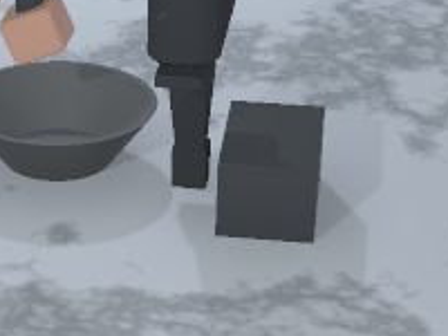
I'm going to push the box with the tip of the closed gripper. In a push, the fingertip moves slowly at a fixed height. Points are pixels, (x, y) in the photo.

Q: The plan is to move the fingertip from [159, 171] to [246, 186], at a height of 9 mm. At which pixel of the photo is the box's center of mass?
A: [271, 169]

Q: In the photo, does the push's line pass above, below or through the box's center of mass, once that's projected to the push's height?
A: Through it

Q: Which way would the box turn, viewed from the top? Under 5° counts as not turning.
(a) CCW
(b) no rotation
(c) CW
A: b
